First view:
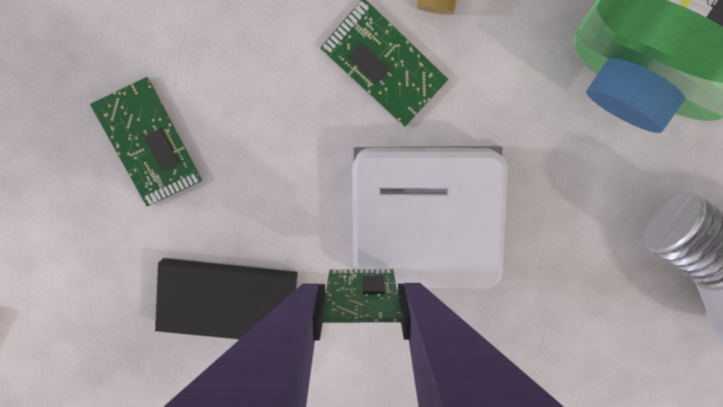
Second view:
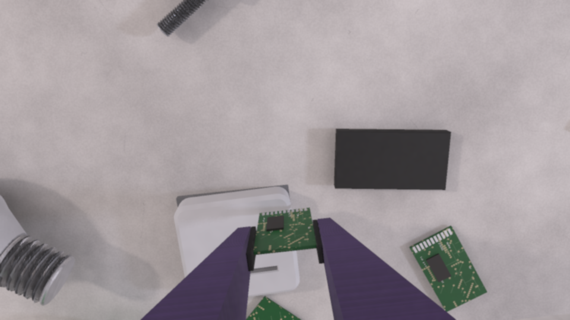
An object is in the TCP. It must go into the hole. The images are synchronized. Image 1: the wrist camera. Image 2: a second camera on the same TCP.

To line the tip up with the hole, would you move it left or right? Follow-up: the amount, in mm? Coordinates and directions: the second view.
left, 17 mm
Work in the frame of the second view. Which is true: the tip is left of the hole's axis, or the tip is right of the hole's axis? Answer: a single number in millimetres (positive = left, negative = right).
-17
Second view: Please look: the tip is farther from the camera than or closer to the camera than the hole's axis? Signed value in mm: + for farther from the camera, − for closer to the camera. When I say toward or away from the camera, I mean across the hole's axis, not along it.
-31
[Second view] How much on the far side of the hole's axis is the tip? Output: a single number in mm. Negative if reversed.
-31
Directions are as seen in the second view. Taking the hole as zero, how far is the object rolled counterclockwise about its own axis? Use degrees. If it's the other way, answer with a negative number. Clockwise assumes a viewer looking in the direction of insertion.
0
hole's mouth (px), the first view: (414, 191)
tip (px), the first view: (361, 271)
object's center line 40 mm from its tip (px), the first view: (361, 315)
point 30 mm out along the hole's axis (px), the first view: (417, 210)
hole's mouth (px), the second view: (252, 271)
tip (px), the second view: (284, 211)
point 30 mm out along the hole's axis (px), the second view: (251, 304)
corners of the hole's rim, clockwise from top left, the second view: (227, 272), (277, 266), (277, 270), (228, 277)
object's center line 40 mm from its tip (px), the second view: (285, 246)
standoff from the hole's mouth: 3 mm
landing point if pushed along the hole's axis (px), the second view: (284, 209)
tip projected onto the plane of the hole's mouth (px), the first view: (361, 269)
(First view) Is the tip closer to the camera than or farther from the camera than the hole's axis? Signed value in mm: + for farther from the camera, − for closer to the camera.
+30
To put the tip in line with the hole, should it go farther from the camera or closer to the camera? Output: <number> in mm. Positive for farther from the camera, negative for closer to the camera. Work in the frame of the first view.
-30
